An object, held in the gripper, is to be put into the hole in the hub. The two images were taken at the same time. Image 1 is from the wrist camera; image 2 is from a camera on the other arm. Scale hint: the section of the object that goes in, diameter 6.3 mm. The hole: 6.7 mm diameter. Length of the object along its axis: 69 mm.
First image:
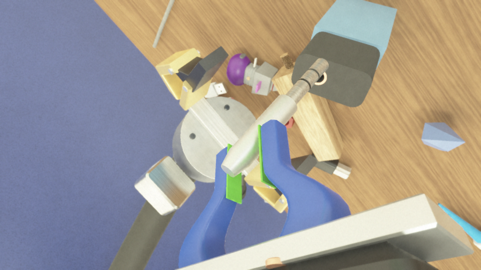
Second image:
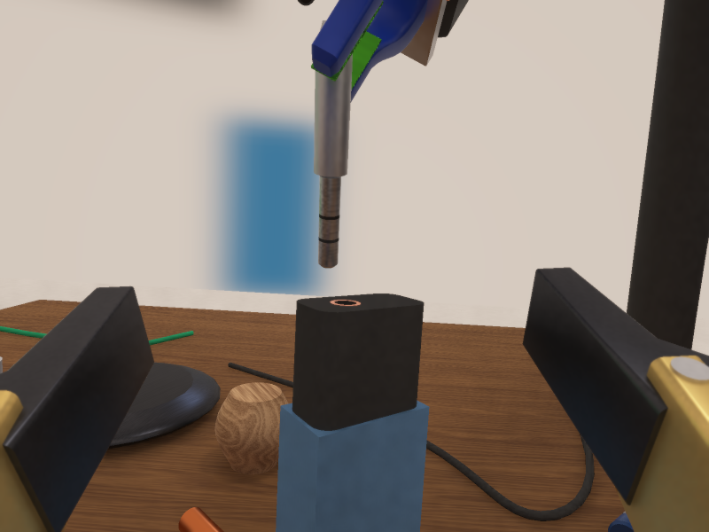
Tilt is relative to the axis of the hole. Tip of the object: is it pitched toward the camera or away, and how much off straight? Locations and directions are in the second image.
Away, 19°
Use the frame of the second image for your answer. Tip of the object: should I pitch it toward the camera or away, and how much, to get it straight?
Toward, 19°
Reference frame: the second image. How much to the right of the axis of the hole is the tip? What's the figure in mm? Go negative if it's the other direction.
-6.0
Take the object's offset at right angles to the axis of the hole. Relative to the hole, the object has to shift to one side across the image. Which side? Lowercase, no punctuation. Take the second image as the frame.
right
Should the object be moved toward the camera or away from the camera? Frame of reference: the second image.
toward the camera
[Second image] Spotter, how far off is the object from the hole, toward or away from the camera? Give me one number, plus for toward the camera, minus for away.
-11.6 mm
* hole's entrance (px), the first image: (317, 76)
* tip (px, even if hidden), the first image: (323, 62)
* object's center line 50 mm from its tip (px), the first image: (258, 136)
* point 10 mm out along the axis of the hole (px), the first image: (312, 85)
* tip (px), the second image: (327, 265)
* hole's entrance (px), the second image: (345, 302)
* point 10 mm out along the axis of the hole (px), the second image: (347, 269)
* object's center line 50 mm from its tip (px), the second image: (332, 99)
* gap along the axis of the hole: 9.7 mm
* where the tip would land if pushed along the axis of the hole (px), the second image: (326, 295)
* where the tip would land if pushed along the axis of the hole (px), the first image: (328, 54)
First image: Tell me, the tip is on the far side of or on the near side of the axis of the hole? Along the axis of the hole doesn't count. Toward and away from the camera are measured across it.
near side
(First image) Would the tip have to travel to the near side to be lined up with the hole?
no
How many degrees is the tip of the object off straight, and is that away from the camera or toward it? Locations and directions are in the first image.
18°, toward the camera
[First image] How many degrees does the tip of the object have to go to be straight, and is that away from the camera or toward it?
18°, away from the camera
